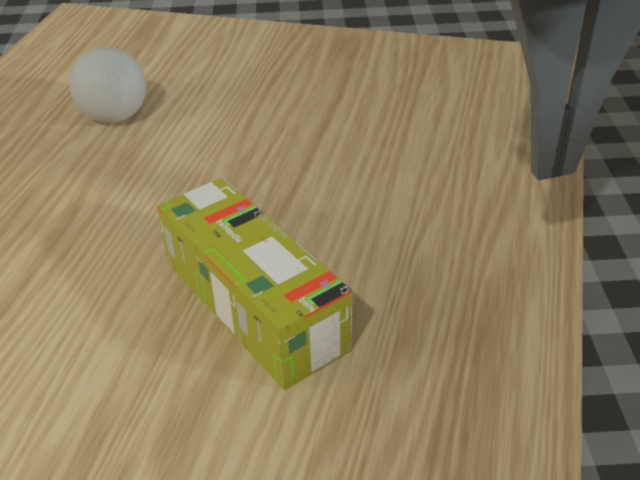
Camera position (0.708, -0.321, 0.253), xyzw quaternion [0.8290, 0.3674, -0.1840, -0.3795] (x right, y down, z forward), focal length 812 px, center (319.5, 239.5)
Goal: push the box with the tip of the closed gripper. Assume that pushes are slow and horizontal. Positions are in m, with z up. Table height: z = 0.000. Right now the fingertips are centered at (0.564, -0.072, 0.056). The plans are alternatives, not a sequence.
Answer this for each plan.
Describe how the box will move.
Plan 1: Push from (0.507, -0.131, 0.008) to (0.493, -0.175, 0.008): It slides along with almost no turn.
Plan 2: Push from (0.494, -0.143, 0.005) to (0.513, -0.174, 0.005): It slides, and turns clockwise by about 25° (seen from above).
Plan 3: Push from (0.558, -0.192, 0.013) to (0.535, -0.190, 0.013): It slides along with almost no turn.
